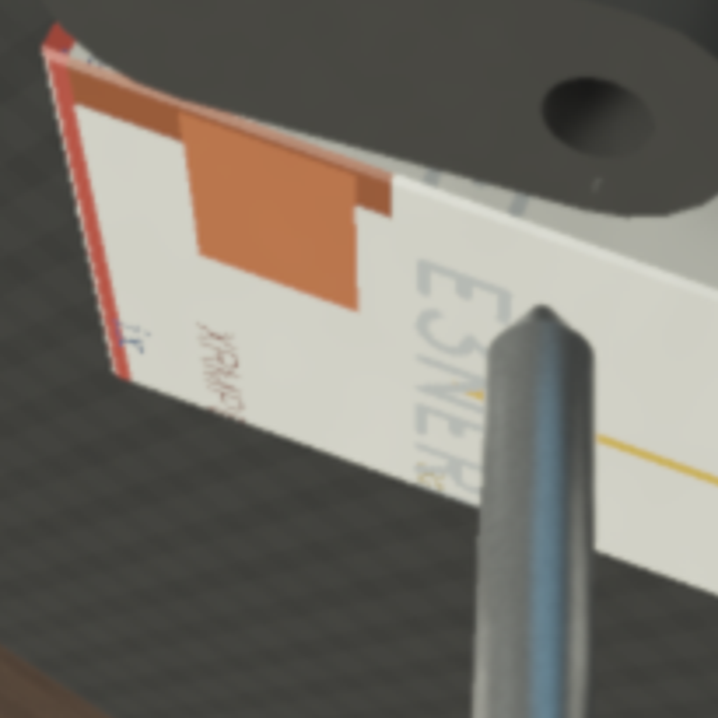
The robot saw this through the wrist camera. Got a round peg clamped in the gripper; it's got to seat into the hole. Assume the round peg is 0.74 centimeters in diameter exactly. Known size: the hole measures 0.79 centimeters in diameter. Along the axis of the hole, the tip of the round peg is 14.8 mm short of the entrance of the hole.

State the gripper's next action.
Swing the round peg's rear end 8.8 degrees left and 11.9 degrees away from the camera, pivoting on its leading end. Shift the round peg 0.7 mm right and 2.0 mm towards the camera. Then slide it straight in.
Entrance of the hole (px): (597,118)
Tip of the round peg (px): (541,312)
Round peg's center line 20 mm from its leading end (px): (537,546)
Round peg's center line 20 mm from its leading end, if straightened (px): (481,572)
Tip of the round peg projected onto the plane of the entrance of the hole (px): (583,134)
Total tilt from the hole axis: 14.8 degrees
